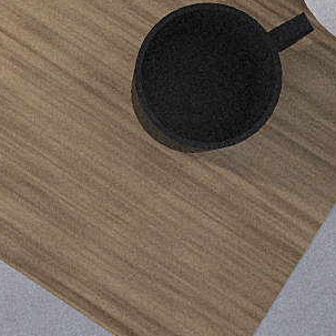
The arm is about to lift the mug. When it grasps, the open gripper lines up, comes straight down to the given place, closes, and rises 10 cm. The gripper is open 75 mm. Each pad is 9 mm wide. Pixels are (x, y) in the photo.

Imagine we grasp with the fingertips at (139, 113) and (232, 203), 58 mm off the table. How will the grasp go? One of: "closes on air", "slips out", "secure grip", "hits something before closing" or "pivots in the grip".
hits something before closing
